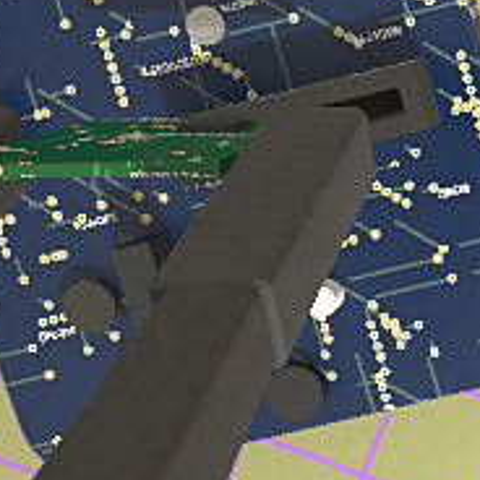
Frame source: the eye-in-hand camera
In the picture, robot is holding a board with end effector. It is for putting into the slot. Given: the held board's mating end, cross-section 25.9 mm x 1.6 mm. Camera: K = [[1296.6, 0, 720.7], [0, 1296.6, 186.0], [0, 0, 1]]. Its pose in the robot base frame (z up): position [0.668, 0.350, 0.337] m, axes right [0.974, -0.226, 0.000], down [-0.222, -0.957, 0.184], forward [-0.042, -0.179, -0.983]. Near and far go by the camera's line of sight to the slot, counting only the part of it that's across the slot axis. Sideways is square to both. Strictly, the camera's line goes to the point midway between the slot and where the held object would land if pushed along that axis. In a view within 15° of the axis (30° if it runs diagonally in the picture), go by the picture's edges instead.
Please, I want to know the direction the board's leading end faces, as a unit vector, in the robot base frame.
[-0.03, 0.00, -1.00]
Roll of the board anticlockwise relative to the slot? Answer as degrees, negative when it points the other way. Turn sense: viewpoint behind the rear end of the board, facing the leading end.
-14
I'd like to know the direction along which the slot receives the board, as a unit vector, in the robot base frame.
[0.00, 0.00, -1.00]
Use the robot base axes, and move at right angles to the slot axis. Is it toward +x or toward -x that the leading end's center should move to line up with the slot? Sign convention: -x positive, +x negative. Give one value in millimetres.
-7.2
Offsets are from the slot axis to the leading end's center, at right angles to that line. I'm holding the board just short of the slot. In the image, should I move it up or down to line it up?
down
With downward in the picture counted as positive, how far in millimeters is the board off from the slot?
-4.1 mm
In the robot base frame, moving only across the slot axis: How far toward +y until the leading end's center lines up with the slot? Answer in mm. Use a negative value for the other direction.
-3.1
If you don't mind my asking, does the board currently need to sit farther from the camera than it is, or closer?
closer
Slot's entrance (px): (296, 126)
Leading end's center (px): (212, 123)
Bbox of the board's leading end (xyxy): [103, 116, 319, 130]
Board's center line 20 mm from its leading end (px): (143, 147)
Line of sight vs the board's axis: 21 deg
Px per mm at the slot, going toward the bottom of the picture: 8.0
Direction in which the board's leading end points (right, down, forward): [-0.02, -0.18, 0.98]
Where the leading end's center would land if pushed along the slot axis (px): (234, 115)
